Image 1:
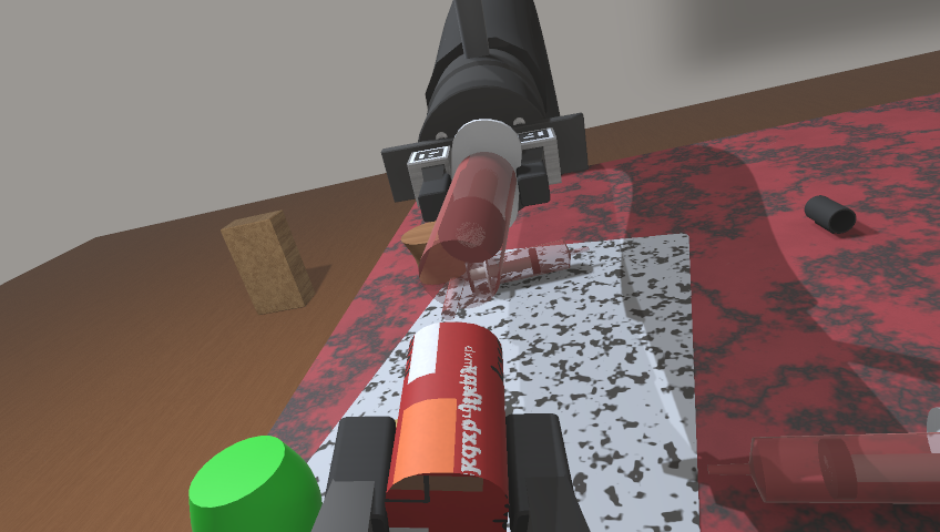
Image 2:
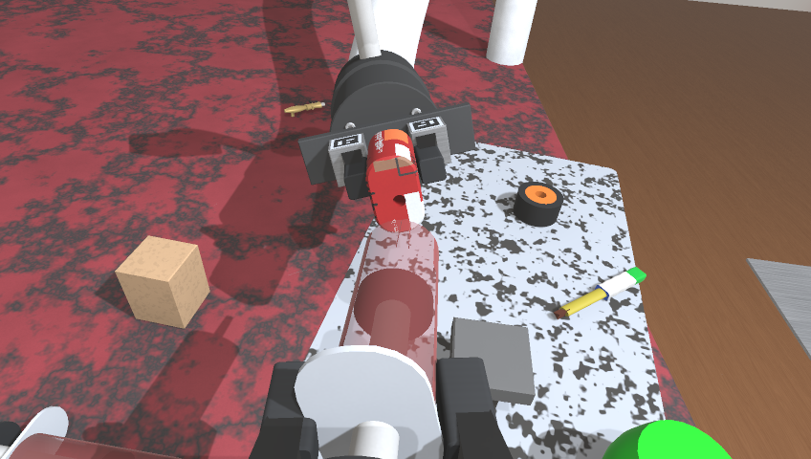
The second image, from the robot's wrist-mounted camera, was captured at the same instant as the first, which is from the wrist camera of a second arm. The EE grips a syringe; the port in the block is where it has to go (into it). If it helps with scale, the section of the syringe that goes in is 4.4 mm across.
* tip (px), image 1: [448, 315]
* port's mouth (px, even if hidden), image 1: [451, 380]
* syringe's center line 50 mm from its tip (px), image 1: [474, 222]
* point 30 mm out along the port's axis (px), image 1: [456, 297]
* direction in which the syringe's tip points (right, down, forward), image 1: [-0.14, 0.55, -0.83]
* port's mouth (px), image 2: [399, 200]
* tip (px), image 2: [405, 223]
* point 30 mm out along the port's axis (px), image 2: [402, 238]
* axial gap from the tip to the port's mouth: 21 mm
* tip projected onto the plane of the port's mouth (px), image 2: [403, 197]
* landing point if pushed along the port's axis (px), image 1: [443, 377]
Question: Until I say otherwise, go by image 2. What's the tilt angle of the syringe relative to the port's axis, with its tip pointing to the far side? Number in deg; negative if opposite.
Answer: -3
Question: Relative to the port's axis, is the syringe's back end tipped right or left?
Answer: left
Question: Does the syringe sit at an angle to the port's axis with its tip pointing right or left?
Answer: right
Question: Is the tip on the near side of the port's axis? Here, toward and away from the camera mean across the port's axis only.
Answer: yes
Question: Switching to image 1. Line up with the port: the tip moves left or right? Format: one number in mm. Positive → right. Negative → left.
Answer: 2
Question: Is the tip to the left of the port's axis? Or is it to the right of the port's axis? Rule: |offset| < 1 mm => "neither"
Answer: left
